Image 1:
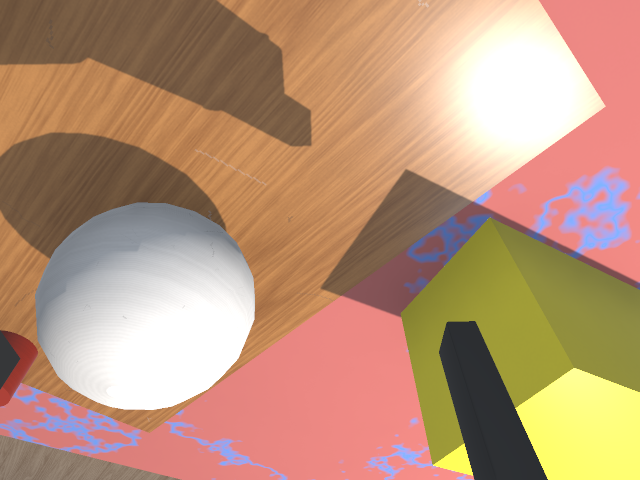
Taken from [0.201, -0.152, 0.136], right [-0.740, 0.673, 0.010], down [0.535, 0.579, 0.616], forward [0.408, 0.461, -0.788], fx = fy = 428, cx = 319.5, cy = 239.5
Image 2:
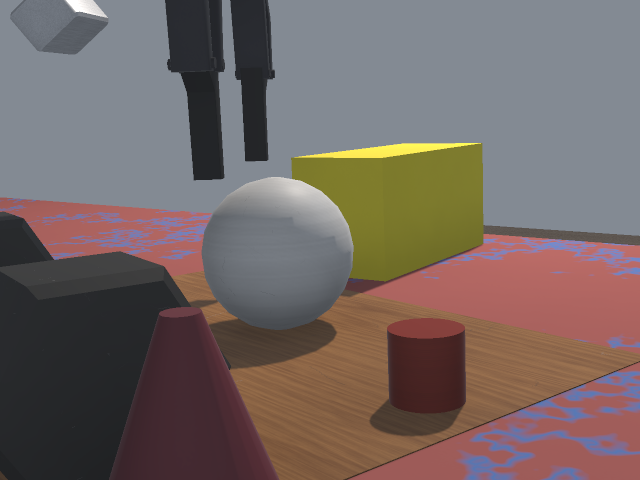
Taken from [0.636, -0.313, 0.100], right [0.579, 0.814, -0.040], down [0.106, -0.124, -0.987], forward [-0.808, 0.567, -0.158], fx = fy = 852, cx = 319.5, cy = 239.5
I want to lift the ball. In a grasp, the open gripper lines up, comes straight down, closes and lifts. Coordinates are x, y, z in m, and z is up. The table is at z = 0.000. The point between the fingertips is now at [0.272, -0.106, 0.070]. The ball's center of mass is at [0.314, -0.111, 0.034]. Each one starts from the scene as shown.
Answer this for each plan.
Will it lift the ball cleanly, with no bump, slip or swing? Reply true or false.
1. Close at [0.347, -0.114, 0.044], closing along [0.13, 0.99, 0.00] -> false
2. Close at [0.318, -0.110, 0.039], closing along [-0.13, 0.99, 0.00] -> true
